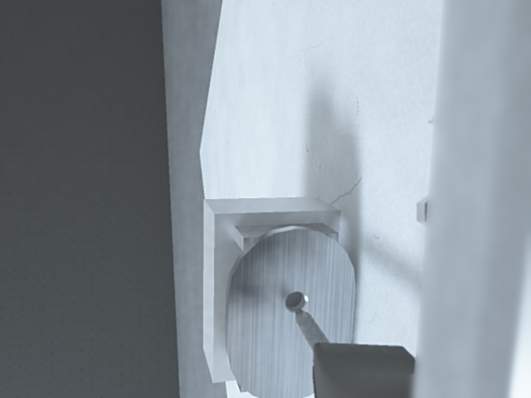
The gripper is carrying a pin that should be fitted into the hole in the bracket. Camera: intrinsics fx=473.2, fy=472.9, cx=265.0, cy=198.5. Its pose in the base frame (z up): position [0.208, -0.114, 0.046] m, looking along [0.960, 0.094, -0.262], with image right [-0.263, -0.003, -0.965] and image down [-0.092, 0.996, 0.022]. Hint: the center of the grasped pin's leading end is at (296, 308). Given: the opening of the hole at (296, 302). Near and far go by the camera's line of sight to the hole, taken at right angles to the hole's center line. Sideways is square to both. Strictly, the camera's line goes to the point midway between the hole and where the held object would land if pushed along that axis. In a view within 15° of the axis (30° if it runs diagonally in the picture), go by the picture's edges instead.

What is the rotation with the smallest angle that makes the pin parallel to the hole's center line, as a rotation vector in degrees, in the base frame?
[0, -1, 3]
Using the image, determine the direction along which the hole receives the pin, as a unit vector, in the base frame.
[1.00, -0.10, 0.00]
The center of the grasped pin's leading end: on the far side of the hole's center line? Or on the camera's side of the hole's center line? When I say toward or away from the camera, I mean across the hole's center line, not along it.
Far side
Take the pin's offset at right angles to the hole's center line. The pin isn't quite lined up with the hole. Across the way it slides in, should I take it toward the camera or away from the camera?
toward
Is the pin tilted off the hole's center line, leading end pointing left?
No
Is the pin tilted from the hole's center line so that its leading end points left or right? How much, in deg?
Right, 3°
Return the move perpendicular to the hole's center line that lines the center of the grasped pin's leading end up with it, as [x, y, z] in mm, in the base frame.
[-0.1, -1.2, 0.0]
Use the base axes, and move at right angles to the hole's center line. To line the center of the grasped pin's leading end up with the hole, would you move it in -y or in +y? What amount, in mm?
-y, 1.2 mm
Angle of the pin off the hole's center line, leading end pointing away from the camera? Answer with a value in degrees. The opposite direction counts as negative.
-1
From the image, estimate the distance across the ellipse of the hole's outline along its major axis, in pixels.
21 px
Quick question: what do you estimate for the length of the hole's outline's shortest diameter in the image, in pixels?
18 px
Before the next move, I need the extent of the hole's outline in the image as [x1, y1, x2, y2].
[286, 292, 306, 312]
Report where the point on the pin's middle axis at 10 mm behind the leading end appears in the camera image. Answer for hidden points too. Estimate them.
(312, 332)
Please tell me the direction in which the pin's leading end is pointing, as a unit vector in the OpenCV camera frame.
[-0.24, -0.24, 0.94]
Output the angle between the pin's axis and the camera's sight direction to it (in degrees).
32°
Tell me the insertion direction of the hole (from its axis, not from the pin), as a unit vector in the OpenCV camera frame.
[-0.26, -0.19, 0.95]
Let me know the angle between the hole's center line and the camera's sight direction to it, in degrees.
30°
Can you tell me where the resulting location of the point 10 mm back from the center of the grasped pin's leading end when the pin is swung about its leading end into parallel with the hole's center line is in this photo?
(313, 329)
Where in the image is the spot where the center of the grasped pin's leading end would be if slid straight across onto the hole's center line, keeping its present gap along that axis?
(296, 302)
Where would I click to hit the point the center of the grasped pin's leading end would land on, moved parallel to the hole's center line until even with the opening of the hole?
(295, 307)
